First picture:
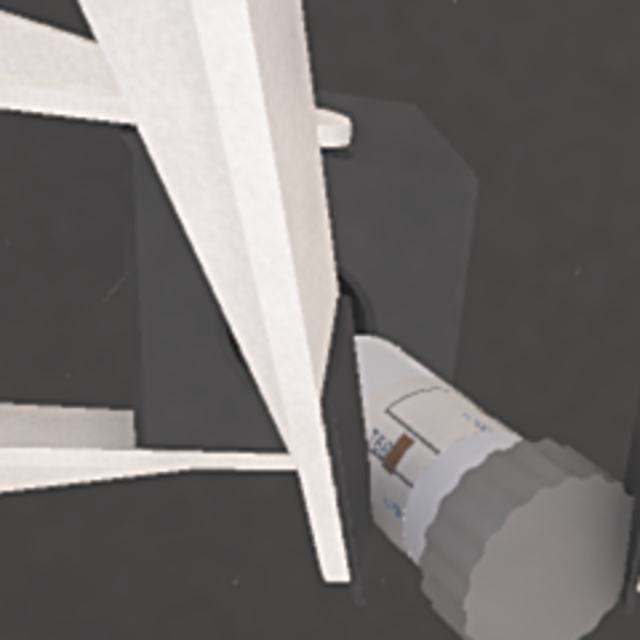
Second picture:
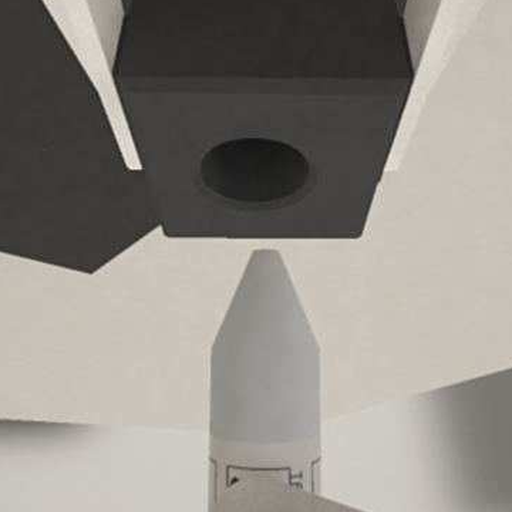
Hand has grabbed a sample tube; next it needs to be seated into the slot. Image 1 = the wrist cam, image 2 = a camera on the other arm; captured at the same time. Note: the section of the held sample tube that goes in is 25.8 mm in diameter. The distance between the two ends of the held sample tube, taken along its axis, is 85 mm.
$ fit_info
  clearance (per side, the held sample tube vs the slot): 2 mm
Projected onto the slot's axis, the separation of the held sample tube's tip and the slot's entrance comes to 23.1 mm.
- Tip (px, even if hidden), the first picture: (297, 357)
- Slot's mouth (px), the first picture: (298, 331)
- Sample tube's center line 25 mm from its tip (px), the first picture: (359, 409)
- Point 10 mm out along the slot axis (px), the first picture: (301, 348)
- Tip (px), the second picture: (265, 250)
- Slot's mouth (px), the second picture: (254, 178)
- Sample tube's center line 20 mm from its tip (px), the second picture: (265, 334)
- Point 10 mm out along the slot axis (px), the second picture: (254, 209)
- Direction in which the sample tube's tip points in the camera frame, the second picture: [0.00, -0.98, 0.18]
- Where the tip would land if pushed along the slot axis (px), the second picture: (266, 174)
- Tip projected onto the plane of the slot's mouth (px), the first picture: (290, 316)
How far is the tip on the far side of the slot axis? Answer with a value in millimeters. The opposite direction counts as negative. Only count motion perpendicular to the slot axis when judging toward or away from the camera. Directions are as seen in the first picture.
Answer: -3.4
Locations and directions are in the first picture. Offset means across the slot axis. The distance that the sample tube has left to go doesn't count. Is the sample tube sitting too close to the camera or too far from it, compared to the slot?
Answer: Too close
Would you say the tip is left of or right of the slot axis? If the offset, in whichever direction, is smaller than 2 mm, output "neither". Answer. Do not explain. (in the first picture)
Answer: neither
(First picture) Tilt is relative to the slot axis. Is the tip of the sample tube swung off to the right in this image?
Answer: No.
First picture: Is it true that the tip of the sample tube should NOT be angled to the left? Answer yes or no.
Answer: yes
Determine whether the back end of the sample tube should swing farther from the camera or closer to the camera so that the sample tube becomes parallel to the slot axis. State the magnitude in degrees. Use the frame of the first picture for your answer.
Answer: 5.1 degrees closer
